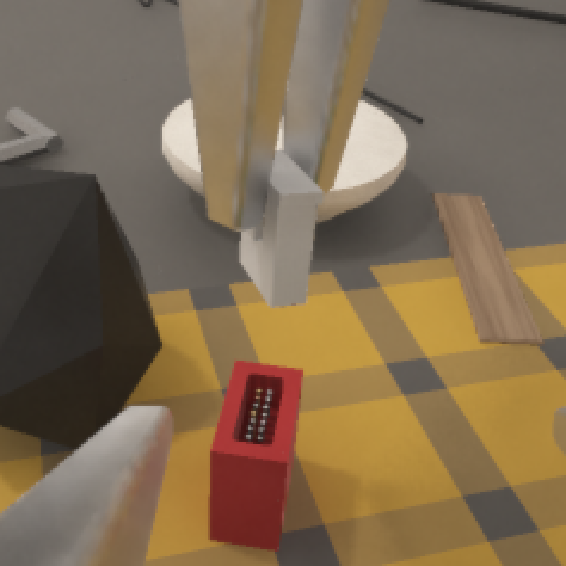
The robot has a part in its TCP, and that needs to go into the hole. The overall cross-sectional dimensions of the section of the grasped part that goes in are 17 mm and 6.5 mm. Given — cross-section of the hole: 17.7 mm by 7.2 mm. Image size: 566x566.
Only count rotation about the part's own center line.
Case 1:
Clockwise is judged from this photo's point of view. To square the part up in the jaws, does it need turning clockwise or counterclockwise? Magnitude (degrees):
Counterclockwise, 32°
